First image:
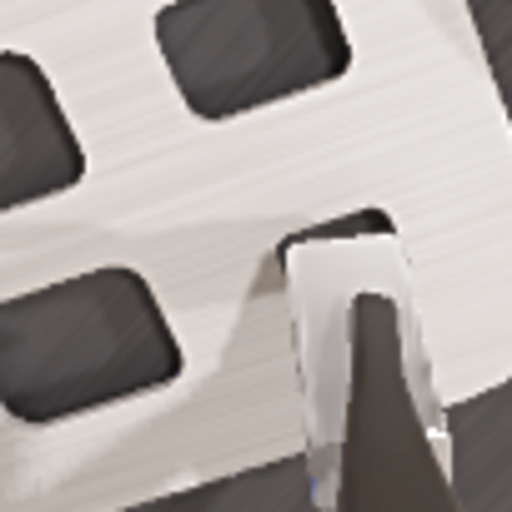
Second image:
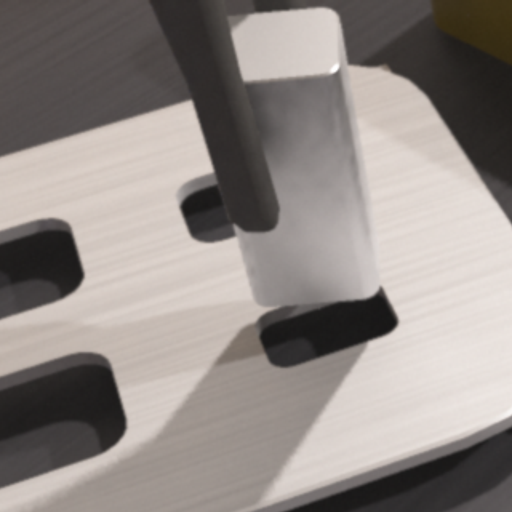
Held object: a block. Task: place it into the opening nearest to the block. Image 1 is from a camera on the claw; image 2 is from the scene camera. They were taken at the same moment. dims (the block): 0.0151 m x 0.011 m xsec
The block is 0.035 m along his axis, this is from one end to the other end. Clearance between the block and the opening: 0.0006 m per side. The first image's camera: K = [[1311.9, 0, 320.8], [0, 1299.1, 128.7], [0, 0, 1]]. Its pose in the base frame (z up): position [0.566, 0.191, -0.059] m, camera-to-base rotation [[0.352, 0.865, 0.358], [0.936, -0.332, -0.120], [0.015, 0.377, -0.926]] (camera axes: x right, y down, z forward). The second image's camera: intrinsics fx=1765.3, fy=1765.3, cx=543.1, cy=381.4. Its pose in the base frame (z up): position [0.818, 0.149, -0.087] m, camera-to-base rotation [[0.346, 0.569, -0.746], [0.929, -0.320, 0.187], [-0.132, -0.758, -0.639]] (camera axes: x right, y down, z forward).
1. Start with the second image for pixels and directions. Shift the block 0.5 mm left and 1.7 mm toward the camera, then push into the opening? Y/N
No. Tilt the block's back end 12° away from the camera, pivoting on its leading end. Twist it 17° counterclockwise, as seen from its back end. Then make that move, and push it straight in.
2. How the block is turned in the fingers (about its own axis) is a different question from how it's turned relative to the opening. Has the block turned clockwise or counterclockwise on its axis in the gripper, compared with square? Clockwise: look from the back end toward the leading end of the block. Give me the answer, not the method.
Counterclockwise
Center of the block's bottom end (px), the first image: (345, 270)
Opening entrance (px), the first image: (342, 259)
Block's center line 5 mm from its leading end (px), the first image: (349, 295)
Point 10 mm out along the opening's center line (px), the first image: (345, 295)
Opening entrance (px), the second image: (326, 323)
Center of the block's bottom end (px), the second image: (316, 269)
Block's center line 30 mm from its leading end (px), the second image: (274, 78)
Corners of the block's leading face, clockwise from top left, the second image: (254, 242), (378, 230), (380, 298), (252, 310)
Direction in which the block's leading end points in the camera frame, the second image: [0.05, 0.63, 0.78]
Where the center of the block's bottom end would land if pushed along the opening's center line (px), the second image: (328, 313)
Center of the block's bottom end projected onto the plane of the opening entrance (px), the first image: (343, 247)
